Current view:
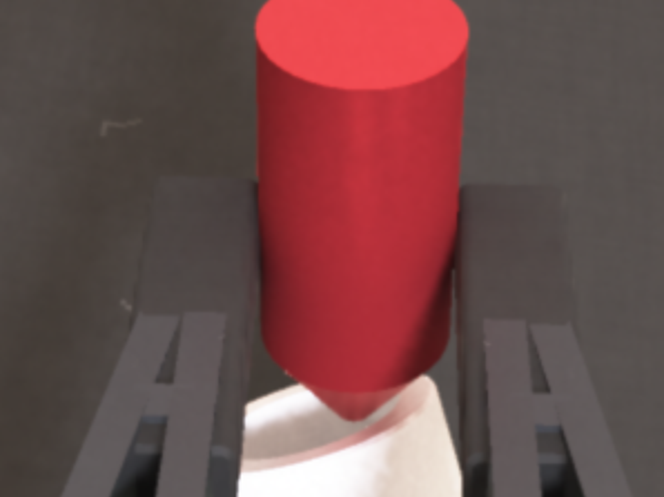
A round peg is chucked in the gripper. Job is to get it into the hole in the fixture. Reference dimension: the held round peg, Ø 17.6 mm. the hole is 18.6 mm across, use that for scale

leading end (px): (353, 408)
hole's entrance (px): (308, 419)
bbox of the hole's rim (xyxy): [217, 381, 399, 460]
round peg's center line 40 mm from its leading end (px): (361, 64)
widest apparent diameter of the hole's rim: 191 px
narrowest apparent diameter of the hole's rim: 57 px
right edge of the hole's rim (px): (399, 391)
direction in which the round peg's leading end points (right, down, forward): [-0.02, 0.82, 0.58]
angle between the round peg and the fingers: 90°
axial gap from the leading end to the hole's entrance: 1.1 mm
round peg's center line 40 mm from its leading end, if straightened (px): (236, 7)
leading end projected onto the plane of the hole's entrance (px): (356, 418)

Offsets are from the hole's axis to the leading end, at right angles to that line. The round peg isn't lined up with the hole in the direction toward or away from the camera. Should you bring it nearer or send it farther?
Farther

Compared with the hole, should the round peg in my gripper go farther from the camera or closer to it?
It should go farther from the camera.

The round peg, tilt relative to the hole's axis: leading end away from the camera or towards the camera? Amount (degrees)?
away, 29°

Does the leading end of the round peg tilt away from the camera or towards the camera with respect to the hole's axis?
away

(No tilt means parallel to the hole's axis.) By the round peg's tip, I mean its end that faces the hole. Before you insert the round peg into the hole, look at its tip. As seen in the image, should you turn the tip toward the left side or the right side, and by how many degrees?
The right side, 12 degrees

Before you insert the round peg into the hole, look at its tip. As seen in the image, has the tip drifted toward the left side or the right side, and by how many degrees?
The left side, 12 degrees
